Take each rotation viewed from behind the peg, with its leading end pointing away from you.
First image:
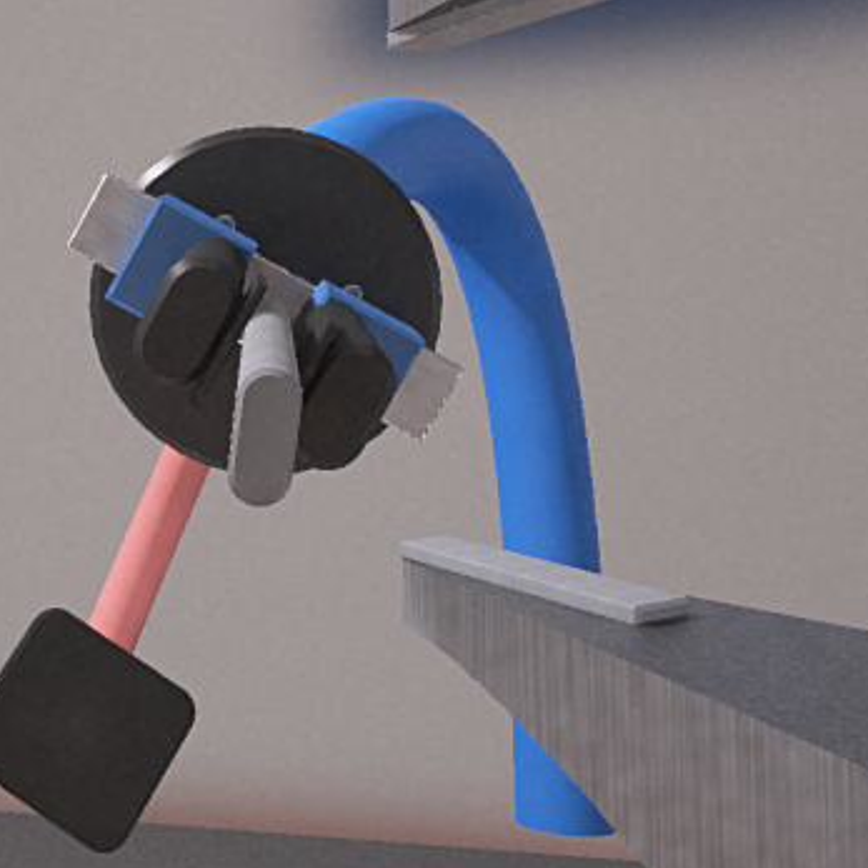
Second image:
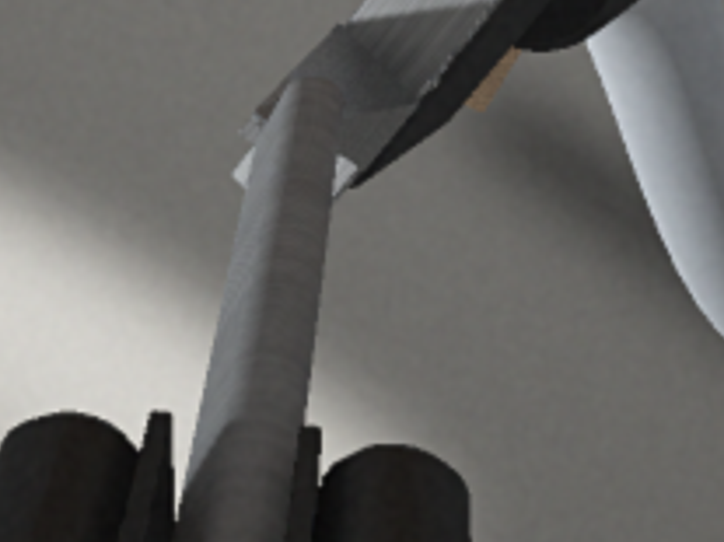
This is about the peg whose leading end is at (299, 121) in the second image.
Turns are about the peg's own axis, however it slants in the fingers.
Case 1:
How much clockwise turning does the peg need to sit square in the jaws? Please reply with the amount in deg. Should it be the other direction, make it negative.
-22
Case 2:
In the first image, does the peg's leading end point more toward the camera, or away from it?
Toward
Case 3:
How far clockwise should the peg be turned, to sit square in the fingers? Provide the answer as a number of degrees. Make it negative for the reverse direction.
-22
